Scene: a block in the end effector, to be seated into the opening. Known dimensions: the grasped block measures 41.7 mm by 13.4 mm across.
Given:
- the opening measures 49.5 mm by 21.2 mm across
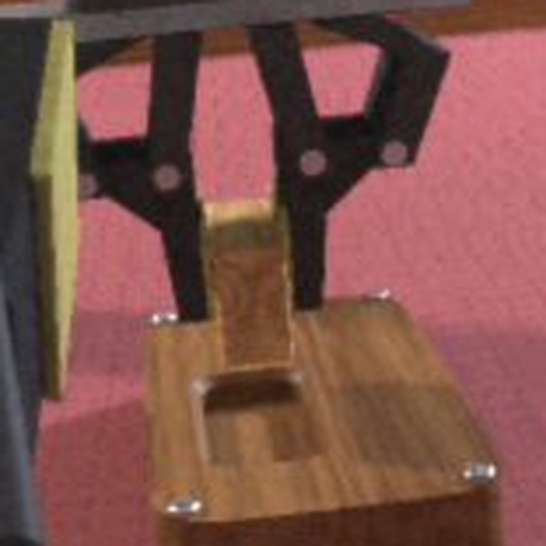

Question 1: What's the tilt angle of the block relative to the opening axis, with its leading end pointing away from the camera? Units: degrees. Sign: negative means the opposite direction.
0
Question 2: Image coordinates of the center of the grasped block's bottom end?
(249, 330)
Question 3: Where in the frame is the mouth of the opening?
(257, 413)
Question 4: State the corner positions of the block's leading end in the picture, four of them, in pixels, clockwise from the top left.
(209, 304), (273, 297), (295, 359), (222, 367)
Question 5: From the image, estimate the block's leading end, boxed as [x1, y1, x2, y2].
[209, 297, 295, 367]
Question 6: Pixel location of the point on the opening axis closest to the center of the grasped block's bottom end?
(250, 334)
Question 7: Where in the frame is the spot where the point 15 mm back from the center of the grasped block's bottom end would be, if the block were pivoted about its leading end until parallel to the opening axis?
(243, 256)
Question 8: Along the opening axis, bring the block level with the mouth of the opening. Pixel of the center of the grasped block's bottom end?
(256, 408)
